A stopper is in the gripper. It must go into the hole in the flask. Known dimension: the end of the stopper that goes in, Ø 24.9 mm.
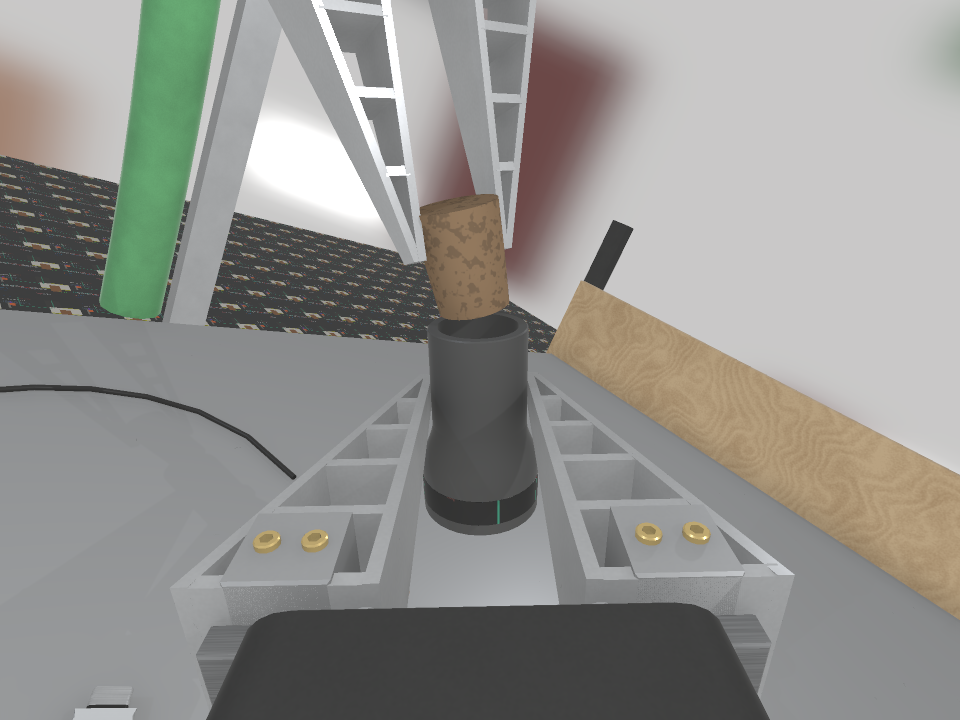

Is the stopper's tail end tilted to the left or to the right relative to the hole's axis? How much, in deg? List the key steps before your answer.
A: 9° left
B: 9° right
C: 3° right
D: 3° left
Leading end at [474, 306]
30 mm back along its center line: [456, 212]
If it were straight, that would be at [472, 209]
The difference has a component of 16.2 px to the left
At about 3.34 px/mm, that's 16.2 / 3.34 = 4.9 mm
Its tail end leans asin(4.9 / 30) = 9° that way, so its leading end points to the right
So: A
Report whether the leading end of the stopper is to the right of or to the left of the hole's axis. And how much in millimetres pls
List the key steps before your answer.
Leading end at [474, 306], hole at [477, 325]
Gap along the axis ≈ 4.7 mm
Pushed straight in, it lands at [474, 320]
Its miss has a component of 3.2 px to the left
Scale that way ≈ 3.12 px/mm
Offset = 3.2 / 3.12 = 1.0 mm
So: left, 1.0 mm
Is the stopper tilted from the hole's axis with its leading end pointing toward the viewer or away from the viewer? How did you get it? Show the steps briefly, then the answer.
If it were straight, the stopper would be seen about 74° from end-on
It's seen about 71° from end-on
Its tail end leans 74 - 71 = 3° toward the viewer, so its leading end points away from the viewer
So: away
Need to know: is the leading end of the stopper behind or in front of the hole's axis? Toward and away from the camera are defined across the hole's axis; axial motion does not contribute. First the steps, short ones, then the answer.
Leading end at [474, 306], hole at [477, 325]
Gap along the axis ≈ 4.7 mm
Pushed straight in, it lands at [474, 320]
Its miss has a component of 5.2 px away from the viewer
Scale that way ≈ 0.94 px/mm
Offset = 5.2 / 0.94 = 5.5 mm
So: behind
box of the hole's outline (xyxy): [436, 313, 518, 338]
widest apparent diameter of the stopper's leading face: 71 px
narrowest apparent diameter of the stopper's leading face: 23 px
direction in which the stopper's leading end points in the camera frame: [0.18, 0.89, 0.42]
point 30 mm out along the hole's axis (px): [476, 228]
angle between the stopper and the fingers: 17°
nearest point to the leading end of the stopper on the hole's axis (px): [477, 310]
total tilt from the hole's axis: 10°
